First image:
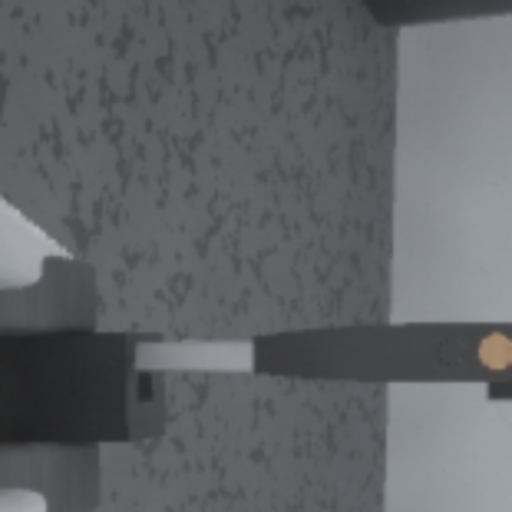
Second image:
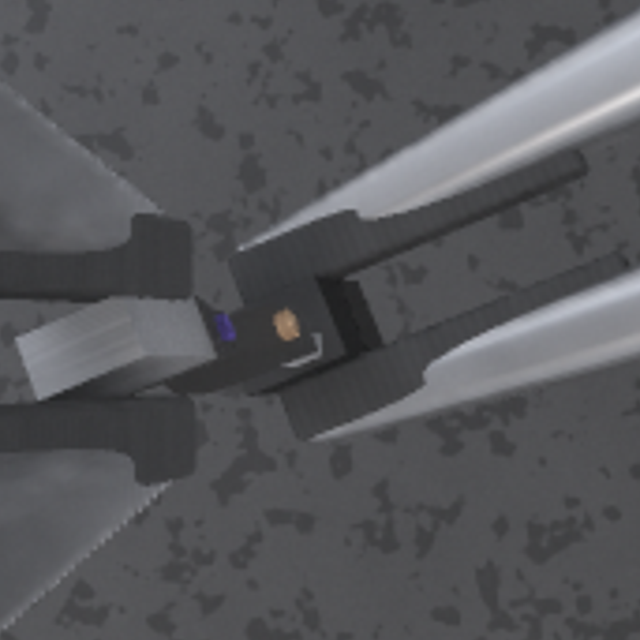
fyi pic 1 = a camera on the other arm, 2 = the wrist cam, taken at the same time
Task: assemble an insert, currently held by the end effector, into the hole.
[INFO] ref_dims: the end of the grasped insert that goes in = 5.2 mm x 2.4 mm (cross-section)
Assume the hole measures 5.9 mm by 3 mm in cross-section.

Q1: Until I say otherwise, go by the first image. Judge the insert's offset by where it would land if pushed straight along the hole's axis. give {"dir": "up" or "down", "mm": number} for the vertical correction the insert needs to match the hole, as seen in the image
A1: {"dir": "down", "mm": 2.5}
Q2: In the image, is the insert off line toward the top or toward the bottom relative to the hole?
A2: Toward the top
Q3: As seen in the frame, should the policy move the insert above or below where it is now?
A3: Below
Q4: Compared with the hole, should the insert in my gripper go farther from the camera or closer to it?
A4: It should go farther from the camera.
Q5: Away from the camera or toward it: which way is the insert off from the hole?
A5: toward
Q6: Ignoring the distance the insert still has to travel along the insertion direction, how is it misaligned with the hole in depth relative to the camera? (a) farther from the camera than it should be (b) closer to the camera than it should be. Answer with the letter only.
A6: b
